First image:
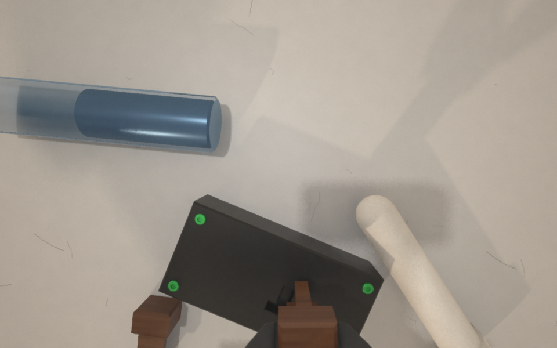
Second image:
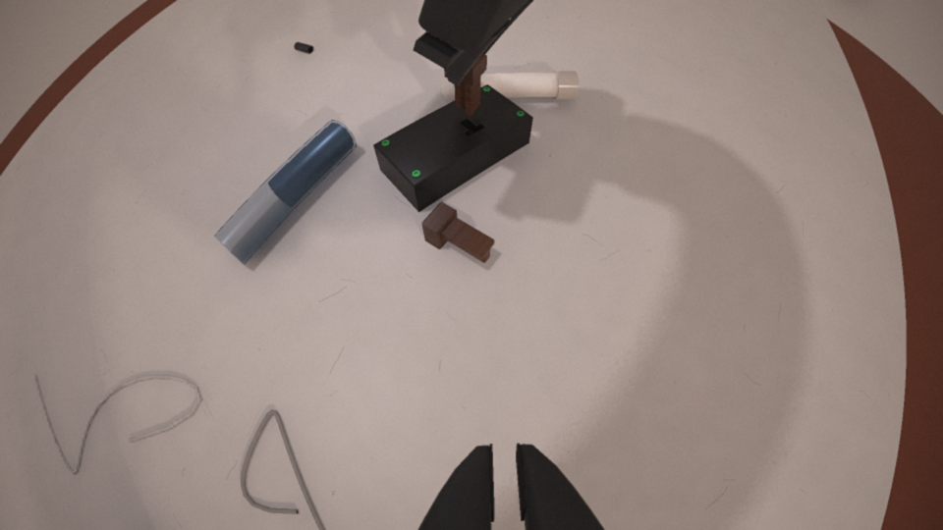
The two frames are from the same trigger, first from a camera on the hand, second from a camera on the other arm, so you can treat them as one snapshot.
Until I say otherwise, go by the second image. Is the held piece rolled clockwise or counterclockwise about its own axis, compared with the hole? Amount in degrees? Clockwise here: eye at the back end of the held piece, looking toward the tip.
Counterclockwise, 24°
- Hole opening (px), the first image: (284, 302)
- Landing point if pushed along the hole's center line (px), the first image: (300, 288)
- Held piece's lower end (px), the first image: (301, 295)
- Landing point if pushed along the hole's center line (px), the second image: (466, 115)
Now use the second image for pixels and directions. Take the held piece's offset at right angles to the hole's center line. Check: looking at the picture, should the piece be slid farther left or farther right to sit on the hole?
Farther right
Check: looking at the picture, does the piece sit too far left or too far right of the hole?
Too far left
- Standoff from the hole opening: 6.1 mm
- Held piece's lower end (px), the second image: (466, 107)
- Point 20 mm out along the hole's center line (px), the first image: (284, 329)
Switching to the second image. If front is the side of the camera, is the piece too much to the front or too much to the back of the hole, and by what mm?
Too much to the back, 8.7 mm.
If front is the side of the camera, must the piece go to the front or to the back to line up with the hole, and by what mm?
To the front, 8.7 mm.
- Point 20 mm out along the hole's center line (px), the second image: (469, 98)
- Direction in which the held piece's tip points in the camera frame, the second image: [0.00, 0.45, 0.89]
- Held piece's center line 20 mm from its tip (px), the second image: (466, 80)
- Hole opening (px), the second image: (470, 125)
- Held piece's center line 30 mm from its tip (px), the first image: (306, 341)
